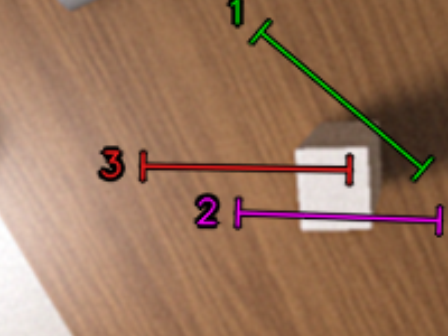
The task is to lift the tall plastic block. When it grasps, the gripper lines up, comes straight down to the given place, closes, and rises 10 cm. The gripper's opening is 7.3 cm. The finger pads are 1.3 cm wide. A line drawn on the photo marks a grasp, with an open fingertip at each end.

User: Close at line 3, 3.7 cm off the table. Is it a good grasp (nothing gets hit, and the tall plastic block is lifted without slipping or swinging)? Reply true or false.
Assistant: false
